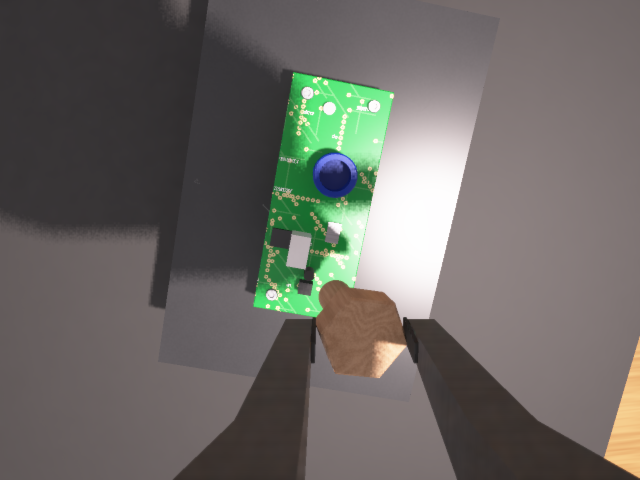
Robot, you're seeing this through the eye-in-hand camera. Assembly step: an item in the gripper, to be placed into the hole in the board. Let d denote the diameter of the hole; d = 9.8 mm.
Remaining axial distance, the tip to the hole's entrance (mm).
Unclear from nearly end-on: about 8 to 25 mm. A side view would help.
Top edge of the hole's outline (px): (335, 159)
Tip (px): (335, 296)
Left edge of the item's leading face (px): (318, 297)
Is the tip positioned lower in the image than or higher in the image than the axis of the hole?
Lower
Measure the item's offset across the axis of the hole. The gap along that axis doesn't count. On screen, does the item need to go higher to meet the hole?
Yes
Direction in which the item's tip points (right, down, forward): [-0.19, -0.17, 0.97]
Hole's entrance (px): (335, 175)
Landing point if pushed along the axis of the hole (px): (331, 278)
